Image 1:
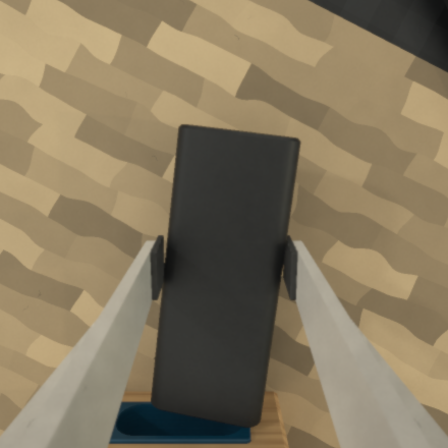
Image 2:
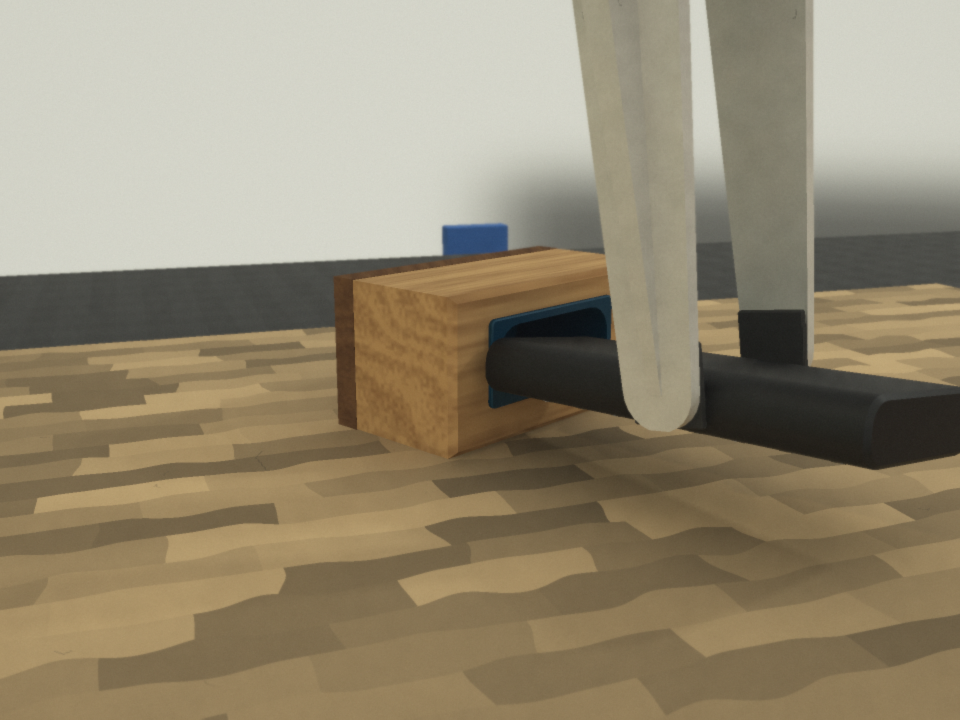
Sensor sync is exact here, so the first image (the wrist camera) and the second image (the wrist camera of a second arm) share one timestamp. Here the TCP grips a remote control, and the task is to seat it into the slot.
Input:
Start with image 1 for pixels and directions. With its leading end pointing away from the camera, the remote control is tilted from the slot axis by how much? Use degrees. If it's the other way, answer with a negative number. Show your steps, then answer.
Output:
If it were straight, the remote control would be seen about 58° from end-on
It's seen about 54° from end-on
Its rear end leans 58 - 54 = 4° closer to the camera, so its leading end points farther from the camera
Answer: 4

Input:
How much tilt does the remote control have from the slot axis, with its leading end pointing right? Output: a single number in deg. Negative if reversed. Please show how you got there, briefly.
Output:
Leading end at (205, 408)
50 mm back along its center line: (220, 290)
If it were straight, that would be at (205, 286)
The difference has a component of 14.3 px right
At about 2.57 px/mm, that's 14.3 / 2.57 = 5.6 mm
Its rear end leans asin(5.6 / 50) = 6° that way, so its leading end points left
Answer: -6

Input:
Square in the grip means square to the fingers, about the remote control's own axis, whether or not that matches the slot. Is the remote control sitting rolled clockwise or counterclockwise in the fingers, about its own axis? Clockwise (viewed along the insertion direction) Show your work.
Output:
Across its leading end, its midline runs from (154, 398) to (258, 419)
Square in the fingers, that would run from (153, 402) to (257, 414)
So it's rolled about 8° clockwise
Answer: clockwise

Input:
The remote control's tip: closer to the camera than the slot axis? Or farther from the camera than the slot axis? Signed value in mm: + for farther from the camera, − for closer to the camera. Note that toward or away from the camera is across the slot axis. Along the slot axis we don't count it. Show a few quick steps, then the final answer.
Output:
Image 1: leading end at (205, 408), slot at (180, 419)
Image 2: leading end at (542, 362), slot at (555, 349)
Let g be the gap along the axis, d the offset away from image 1's camera, and s the offset to the right in image 1
s ≈ 10.1 mm
In image 1 it looks 3.2 mm out along the axis: 0.84 g + 0.54 d - 0.02 s = 3.2
In image 2 it looks 4.4 mm across the axis (down is positive): 0.93 d + 0.36 s = 4.4
Solving: g = 3.5 mm, d = 0.8 mm
Answer: 0.8

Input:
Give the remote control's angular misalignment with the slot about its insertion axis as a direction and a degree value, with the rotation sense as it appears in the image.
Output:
clockwise 8 deg
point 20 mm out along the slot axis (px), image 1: (179, 370)
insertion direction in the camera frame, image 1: [0.00, 1.00, 0.07]
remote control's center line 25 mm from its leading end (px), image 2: (607, 373)
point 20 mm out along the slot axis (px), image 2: (611, 360)
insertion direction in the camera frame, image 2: [-0.73, -0.17, 0.67]
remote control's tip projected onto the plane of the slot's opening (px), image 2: (533, 360)
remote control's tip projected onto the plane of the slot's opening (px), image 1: (205, 416)

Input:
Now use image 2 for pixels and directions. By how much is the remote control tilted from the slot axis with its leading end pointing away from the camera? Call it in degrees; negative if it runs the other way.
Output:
8
